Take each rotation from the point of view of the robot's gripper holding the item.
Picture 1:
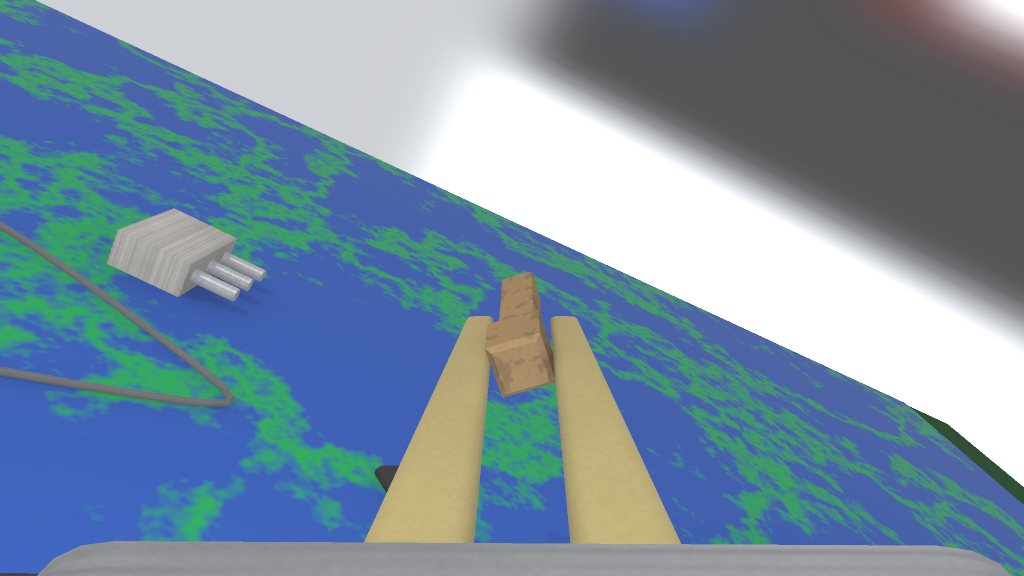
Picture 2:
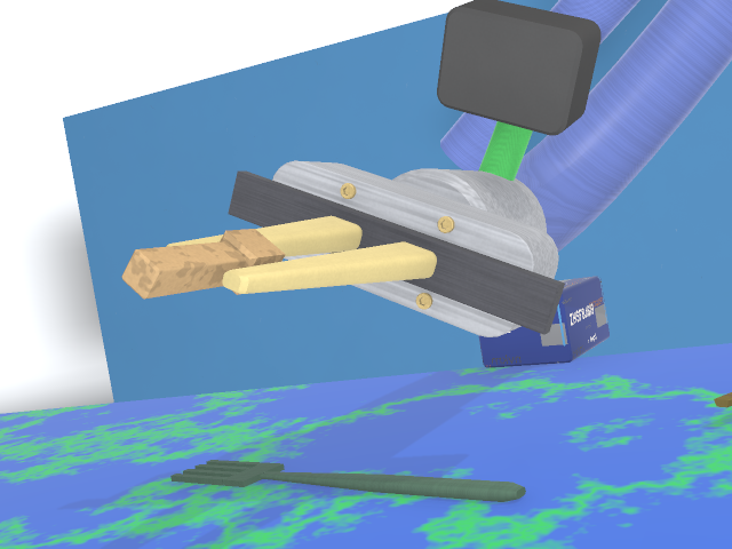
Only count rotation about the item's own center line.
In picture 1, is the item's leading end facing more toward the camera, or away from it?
Away
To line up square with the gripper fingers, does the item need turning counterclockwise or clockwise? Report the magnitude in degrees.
Clockwise, 17.4 degrees
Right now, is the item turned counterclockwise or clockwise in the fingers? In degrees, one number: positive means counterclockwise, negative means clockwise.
17.4
